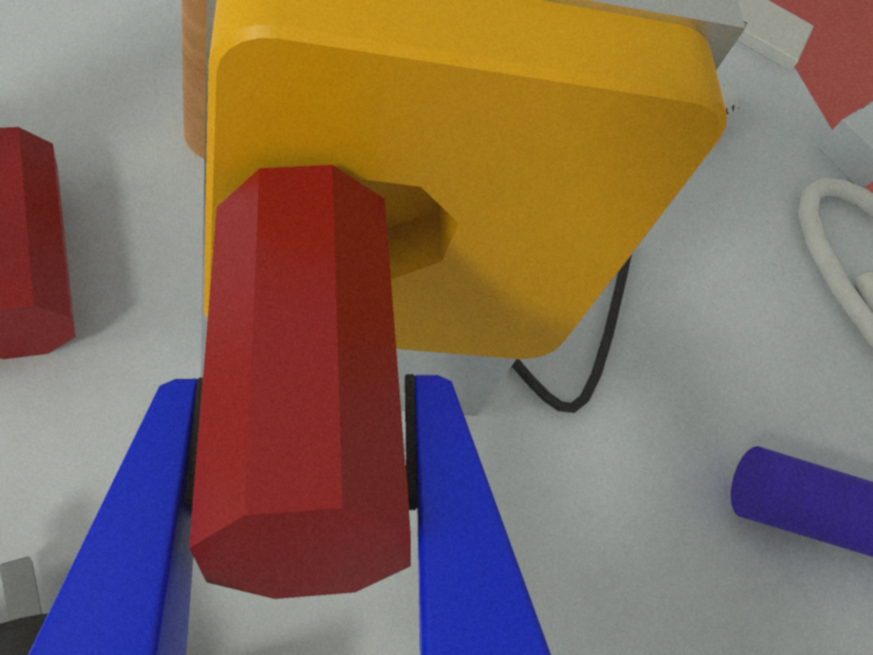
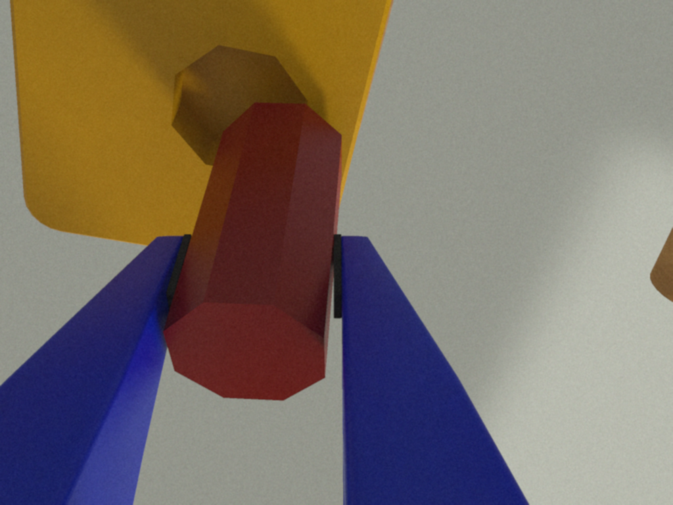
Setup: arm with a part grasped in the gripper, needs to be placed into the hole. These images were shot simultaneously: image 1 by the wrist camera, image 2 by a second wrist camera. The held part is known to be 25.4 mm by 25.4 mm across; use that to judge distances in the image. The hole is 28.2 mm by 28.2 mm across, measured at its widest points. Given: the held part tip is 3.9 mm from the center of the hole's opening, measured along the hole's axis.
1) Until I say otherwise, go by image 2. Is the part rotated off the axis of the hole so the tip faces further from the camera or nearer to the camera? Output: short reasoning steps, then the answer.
Tip at (283, 153)
50 mm back along its center line: (250, 334)
If it were straight, that would be at (264, 303)
The difference has a component of 34.7 px further from the camera
At about 4.57 px/mm, that's 34.7 / 4.57 = 7.6 mm
Its rear end leans asin(7.6 / 50) = 9° that way, so its tip points nearer to the camera
So: nearer
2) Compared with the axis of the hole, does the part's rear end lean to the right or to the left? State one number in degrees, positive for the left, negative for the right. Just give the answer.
1
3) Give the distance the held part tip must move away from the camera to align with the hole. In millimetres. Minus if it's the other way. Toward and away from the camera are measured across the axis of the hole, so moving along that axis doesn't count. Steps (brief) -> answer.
Image 2: tip at (283, 153), hole at (238, 113)
Image 1: tip at (304, 226), hole at (368, 233)
Let g be the gap along the axis, d the offset away from image 2's camera, and s the offset to the right in image 2
s ≈ 11.1 mm
In image 2 it looks 5.5 mm out along the axis: 0.44 g + 0.89 d - 0.07 s = 5.5
In image 1 it looks -0.9 mm out along the axis: 0.82 g - 0.56 d - 0.11 s = -0.9
Solving: g = 3.9 mm, d = 5.1 mm
So: -5.1
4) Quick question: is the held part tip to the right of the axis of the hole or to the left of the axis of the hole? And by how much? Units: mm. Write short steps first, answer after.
Tip at (283, 153), hole at (238, 113)
Gap along the axis ≈ 3.9 mm
Pushed straight in, it lands at (284, 144)
Its miss has a component of 51.2 px to the right
Scale that way ≈ 4.61 px/mm
Offset = 51.2 / 4.61 = 11.1 mm
So: right, 11.1 mm
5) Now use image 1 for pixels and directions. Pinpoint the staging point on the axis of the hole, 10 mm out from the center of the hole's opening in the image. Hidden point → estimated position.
(367, 285)
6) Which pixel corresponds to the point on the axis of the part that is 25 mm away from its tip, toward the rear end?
(304, 357)
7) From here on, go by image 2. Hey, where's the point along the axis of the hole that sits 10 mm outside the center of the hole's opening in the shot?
(233, 134)
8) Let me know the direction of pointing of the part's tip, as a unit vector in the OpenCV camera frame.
[0.06, -0.70, 0.71]
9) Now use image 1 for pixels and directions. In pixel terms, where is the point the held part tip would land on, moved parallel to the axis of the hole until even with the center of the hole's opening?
(305, 206)
